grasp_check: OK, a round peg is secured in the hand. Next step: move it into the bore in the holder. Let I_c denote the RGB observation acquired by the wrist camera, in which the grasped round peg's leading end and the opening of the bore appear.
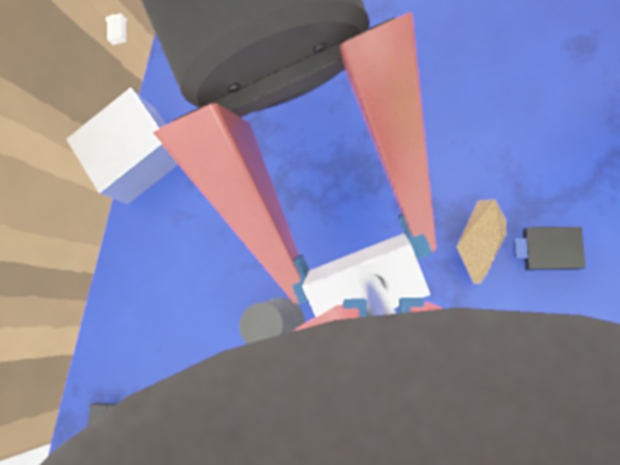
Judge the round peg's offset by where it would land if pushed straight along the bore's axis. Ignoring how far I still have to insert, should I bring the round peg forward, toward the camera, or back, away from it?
I should bring it back.
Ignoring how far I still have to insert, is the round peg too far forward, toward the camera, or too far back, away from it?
It's too far forward.
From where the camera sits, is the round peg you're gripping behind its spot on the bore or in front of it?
In front
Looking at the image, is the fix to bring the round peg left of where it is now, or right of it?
The fix is to bring it right.
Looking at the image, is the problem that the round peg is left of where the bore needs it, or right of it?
It's left of it.
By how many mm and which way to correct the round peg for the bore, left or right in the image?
1.6 mm right
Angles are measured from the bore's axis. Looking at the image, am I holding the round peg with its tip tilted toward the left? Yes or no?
Yes
